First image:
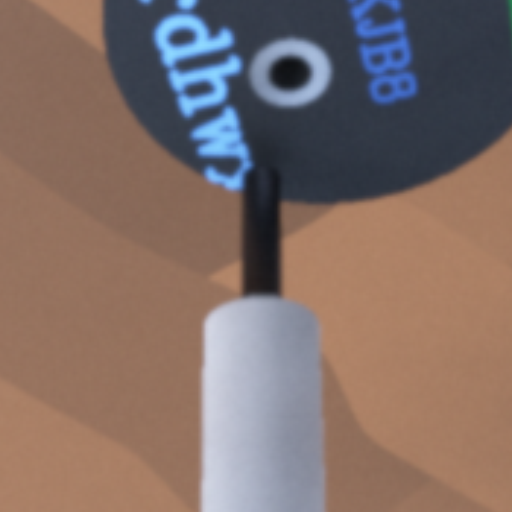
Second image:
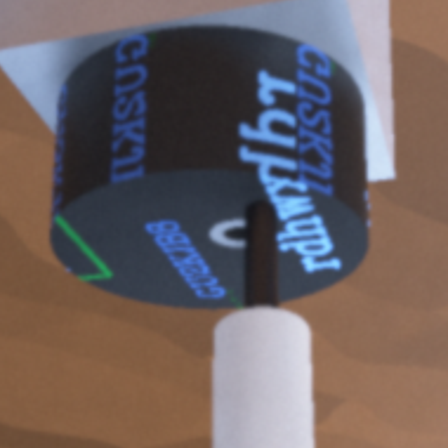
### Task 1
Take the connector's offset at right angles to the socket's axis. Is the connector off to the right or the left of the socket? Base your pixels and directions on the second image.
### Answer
It's off to the right.
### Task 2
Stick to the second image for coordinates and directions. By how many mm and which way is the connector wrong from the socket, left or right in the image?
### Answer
2.7 mm right
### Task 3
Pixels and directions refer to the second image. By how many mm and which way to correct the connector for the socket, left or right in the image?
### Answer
2.7 mm left
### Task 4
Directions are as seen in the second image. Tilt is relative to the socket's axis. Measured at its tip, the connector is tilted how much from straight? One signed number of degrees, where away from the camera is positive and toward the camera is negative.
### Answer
+11°
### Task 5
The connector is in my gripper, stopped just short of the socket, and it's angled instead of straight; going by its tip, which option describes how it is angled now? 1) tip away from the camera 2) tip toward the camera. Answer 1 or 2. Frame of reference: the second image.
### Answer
1
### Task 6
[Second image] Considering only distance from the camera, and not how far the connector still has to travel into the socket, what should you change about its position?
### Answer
Move it farther from the camera
